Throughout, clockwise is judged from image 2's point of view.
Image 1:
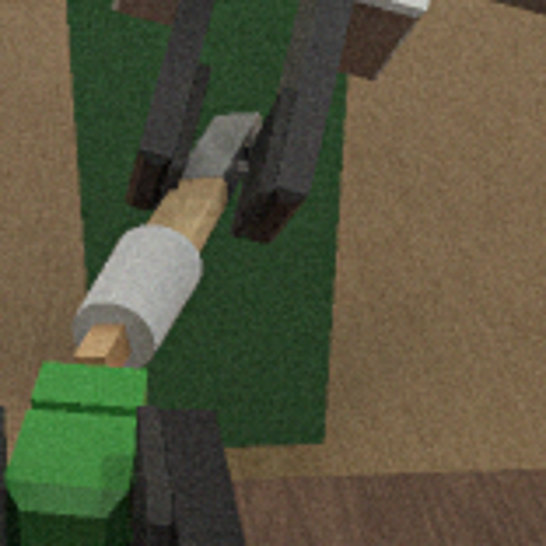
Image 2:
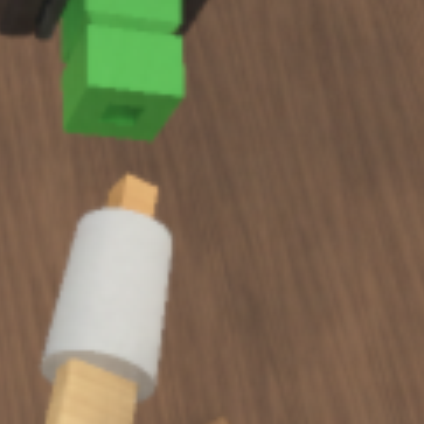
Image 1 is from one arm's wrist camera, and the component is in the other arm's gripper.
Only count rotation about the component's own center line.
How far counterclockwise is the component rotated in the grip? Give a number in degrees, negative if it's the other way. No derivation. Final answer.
-26
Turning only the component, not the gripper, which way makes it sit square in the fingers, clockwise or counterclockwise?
counterclockwise
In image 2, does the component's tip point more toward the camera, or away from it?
away
